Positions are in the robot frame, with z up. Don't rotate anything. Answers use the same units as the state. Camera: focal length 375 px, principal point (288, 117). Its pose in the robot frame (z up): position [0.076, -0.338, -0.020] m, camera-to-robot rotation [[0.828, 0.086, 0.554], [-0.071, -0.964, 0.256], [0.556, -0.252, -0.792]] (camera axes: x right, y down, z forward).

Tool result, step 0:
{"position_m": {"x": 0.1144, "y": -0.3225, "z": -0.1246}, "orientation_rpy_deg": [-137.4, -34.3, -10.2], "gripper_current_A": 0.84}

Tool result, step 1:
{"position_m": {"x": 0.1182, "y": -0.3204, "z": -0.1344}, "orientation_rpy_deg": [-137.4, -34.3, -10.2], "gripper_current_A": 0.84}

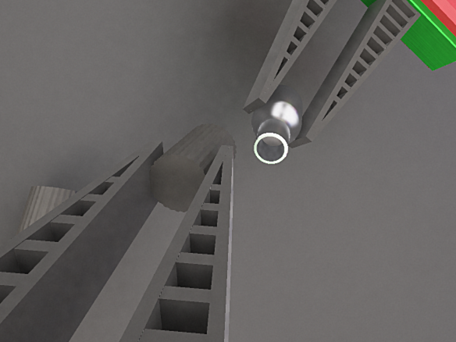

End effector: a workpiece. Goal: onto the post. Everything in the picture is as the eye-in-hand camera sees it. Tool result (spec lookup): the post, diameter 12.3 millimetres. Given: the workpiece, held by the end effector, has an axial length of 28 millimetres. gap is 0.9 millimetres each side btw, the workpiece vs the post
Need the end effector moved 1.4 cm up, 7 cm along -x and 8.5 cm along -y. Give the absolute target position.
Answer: {"x": 0.0482, "y": -0.4054, "z": -0.1204}
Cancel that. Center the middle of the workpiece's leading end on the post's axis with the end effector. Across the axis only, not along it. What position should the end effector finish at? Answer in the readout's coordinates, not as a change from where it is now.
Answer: {"x": 0.1350, "y": -0.3230, "z": -0.1223}
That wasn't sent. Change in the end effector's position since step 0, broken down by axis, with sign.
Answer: {"x": 0.0038, "y": 0.0021, "z": -0.0098}
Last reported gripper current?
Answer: 0.84 A
